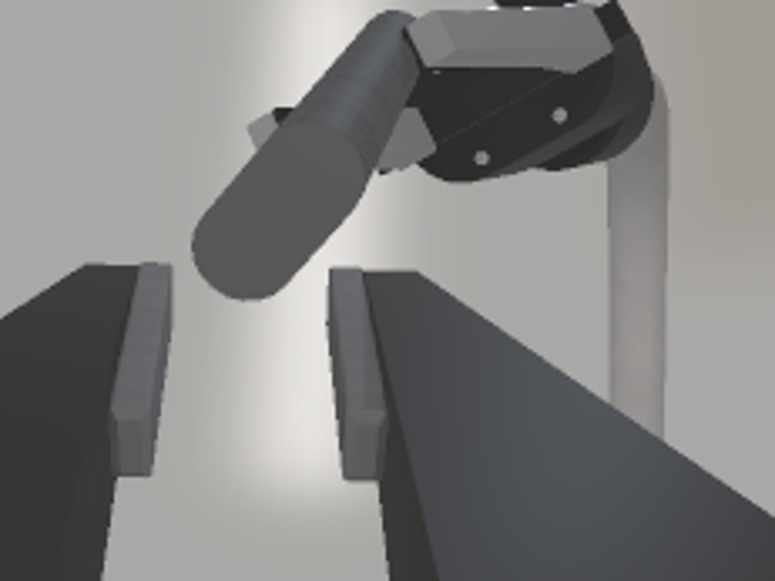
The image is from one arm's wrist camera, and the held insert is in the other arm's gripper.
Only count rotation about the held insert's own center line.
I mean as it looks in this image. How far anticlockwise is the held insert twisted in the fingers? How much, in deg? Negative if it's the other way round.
16
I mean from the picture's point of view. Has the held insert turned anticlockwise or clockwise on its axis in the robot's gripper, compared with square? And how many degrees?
16° anticlockwise
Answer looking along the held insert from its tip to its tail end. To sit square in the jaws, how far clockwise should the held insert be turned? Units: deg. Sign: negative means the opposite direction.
16
